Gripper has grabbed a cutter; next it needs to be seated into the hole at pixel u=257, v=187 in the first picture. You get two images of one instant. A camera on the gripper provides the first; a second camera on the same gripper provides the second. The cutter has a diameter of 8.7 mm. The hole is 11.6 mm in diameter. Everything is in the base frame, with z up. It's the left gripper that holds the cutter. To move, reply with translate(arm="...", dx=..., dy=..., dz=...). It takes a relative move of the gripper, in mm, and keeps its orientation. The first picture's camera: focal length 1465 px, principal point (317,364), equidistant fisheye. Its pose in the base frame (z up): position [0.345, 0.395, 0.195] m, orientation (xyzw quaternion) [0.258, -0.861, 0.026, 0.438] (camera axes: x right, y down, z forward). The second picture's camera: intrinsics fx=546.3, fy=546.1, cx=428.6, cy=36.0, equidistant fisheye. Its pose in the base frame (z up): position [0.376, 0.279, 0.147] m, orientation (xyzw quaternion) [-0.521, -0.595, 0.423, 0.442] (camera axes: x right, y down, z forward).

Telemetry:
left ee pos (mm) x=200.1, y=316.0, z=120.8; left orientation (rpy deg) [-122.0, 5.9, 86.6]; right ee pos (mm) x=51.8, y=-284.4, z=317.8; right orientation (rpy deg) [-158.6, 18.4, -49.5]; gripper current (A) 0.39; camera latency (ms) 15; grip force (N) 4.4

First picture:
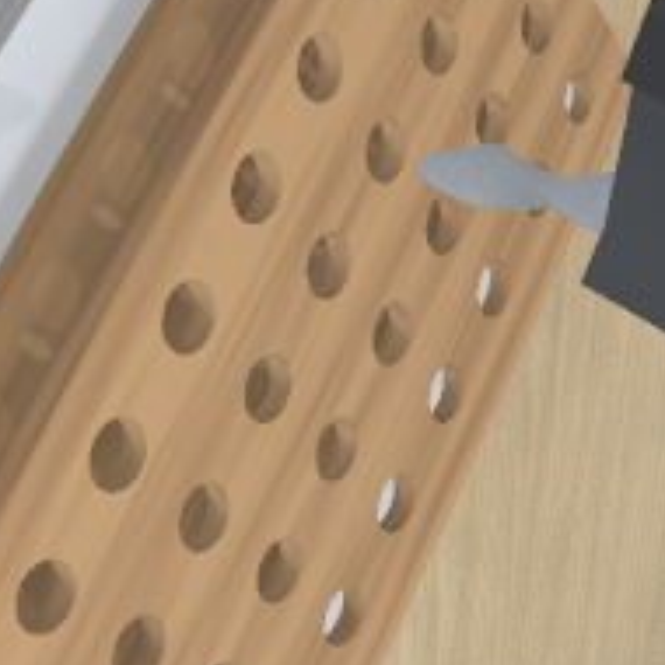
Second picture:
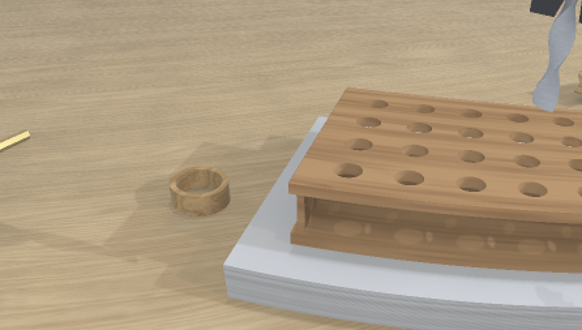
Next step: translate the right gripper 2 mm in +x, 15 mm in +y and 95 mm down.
translate(arm="right", dx=2.0, dy=15.0, dz=-95.0)
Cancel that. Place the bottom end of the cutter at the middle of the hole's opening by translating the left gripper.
translate(arm="left", dx=-8.1, dy=3.1, dz=-36.8)
